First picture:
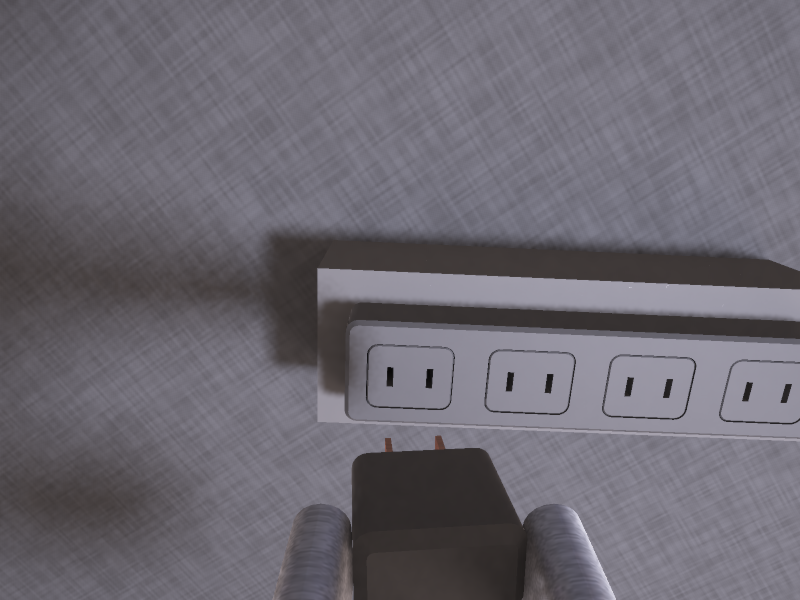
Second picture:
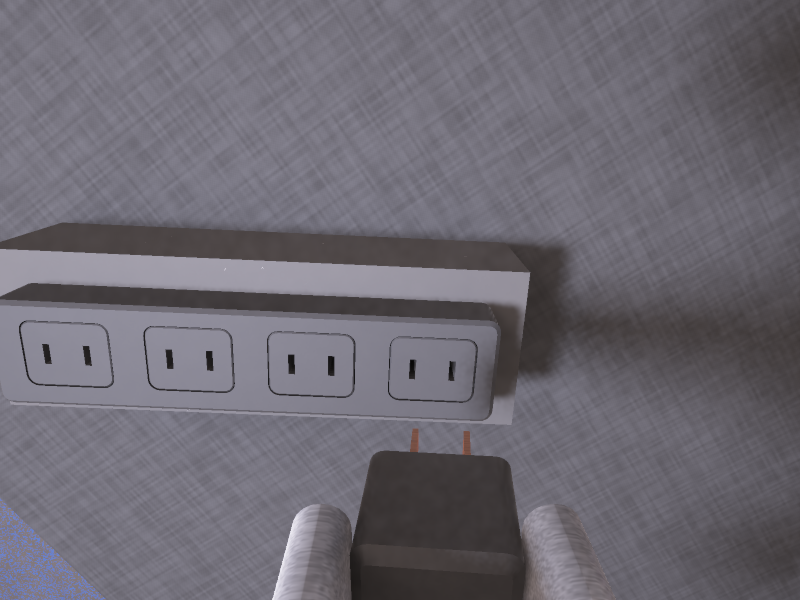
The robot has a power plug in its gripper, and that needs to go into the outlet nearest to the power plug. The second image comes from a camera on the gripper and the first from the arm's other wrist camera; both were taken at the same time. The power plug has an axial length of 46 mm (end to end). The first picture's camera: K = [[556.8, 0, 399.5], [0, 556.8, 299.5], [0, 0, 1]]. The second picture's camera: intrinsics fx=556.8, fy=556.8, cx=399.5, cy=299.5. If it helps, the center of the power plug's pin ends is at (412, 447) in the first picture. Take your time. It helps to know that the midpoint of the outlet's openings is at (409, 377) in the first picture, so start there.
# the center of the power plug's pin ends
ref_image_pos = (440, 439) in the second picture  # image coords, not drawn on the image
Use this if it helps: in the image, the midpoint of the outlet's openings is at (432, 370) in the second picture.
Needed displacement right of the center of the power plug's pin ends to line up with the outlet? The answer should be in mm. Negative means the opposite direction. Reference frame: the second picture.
0.1
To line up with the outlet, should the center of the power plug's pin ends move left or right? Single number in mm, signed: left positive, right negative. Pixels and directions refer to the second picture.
-0.1
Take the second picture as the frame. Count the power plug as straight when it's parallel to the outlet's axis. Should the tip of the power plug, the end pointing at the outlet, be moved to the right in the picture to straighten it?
No
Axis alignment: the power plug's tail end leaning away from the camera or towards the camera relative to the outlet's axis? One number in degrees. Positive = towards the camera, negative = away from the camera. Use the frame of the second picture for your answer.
-3
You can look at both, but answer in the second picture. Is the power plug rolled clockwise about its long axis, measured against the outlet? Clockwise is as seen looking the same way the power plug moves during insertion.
No
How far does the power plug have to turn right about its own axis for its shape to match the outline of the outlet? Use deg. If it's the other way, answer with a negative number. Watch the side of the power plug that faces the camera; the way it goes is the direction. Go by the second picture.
3
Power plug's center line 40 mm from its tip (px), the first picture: (437, 556)
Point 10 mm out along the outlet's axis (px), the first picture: (410, 392)
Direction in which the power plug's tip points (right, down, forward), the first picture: [-0.09, -0.24, 0.97]
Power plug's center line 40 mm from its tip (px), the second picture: (436, 569)
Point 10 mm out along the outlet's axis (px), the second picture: (434, 384)
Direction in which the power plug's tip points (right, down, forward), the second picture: [0.09, -0.37, 0.93]
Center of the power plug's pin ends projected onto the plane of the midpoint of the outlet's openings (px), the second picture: (432, 370)
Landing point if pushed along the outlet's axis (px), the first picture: (410, 377)
